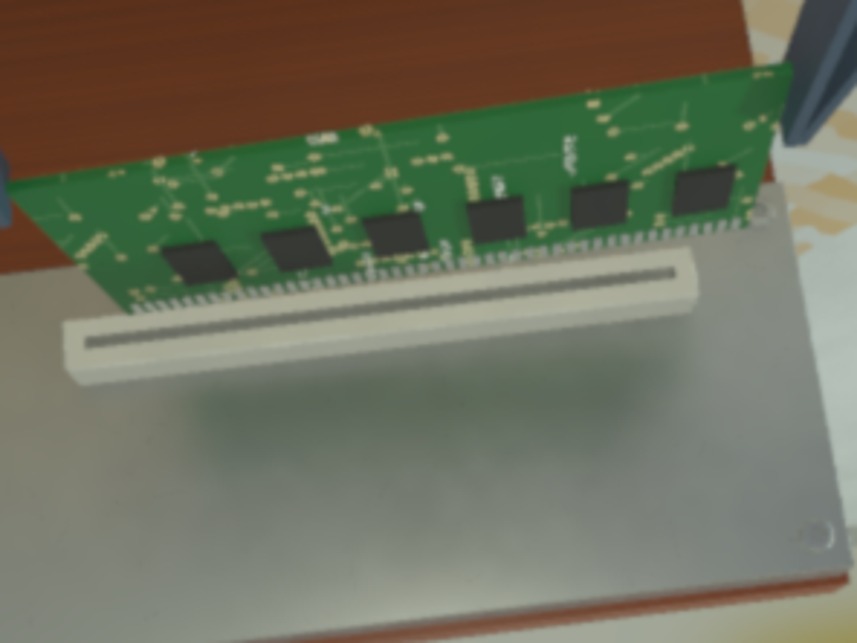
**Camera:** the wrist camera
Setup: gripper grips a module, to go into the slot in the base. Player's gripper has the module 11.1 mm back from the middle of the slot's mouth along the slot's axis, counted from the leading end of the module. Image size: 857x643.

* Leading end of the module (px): (430, 268)
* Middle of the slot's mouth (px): (380, 307)
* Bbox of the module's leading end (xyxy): [142, 220, 731, 314]
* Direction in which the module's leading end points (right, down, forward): [0.11, 0.16, 0.98]
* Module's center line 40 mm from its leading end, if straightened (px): (422, 127)
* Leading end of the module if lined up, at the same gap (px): (375, 278)
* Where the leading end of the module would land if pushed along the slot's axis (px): (431, 297)
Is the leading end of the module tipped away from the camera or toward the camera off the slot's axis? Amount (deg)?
Away, 1°
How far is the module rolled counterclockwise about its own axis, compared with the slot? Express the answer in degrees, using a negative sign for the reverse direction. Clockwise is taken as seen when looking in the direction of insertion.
-1
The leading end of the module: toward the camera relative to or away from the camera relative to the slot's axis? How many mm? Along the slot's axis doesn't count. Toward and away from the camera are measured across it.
Away, 1 mm
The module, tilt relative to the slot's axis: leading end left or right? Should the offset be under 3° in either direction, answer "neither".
Right
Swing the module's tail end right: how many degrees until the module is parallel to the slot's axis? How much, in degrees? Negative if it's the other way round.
6
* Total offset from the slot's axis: 8 mm
